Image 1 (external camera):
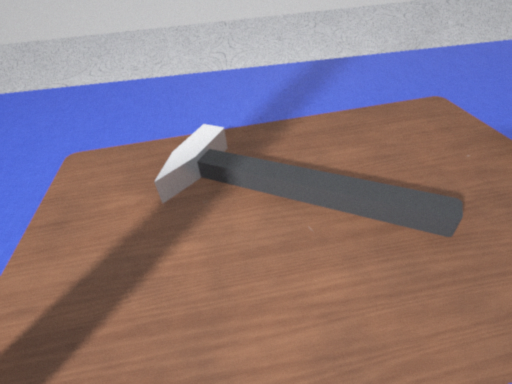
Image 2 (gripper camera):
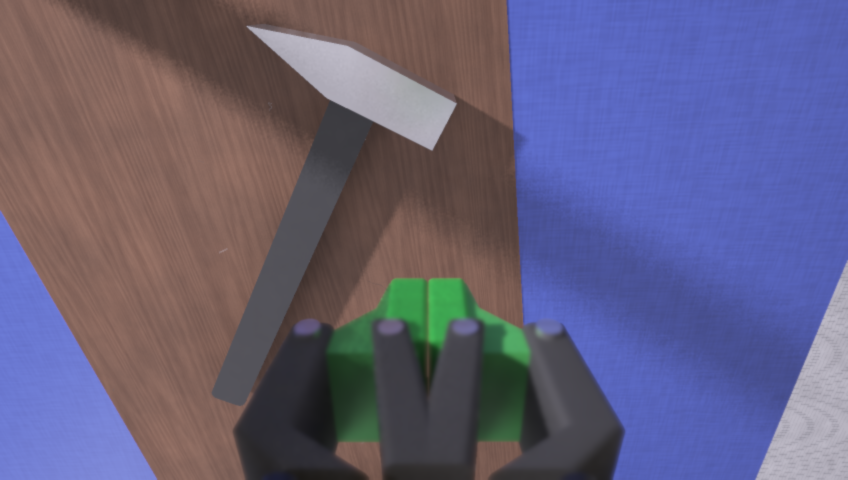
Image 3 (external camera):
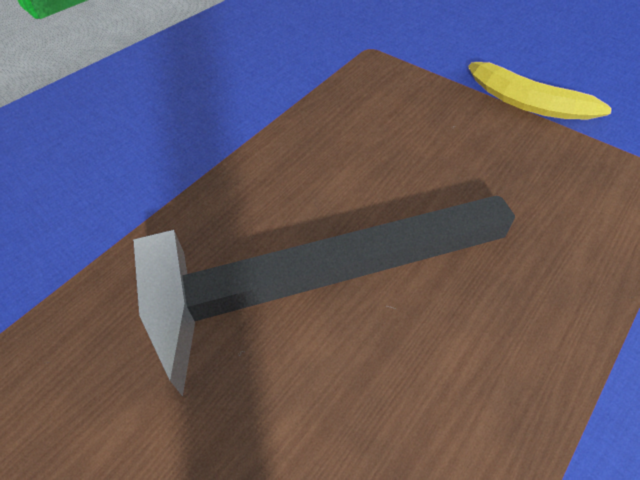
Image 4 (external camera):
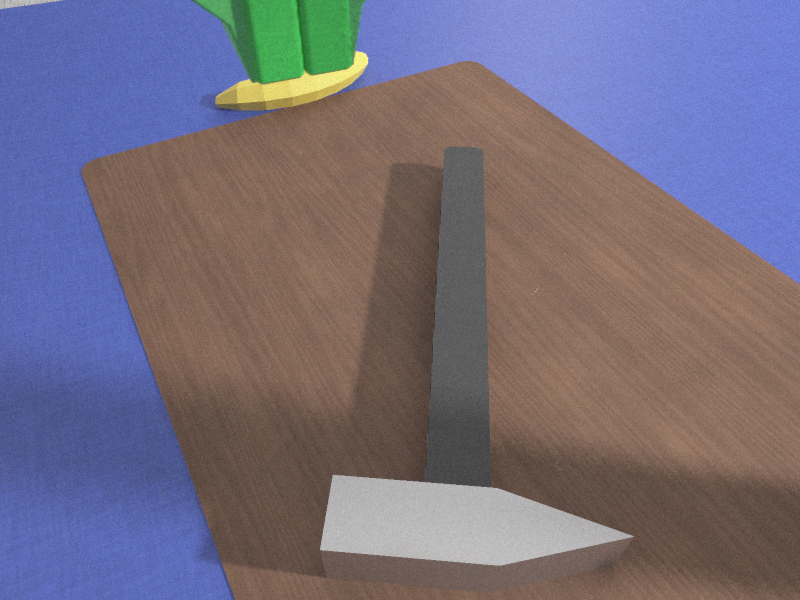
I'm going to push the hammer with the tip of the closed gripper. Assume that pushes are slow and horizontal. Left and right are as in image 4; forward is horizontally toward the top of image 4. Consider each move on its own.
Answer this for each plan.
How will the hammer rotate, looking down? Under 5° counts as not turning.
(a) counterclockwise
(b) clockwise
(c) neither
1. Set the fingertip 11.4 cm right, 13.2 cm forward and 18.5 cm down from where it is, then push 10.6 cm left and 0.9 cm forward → a
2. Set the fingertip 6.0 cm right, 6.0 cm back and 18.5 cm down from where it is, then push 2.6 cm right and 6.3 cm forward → a
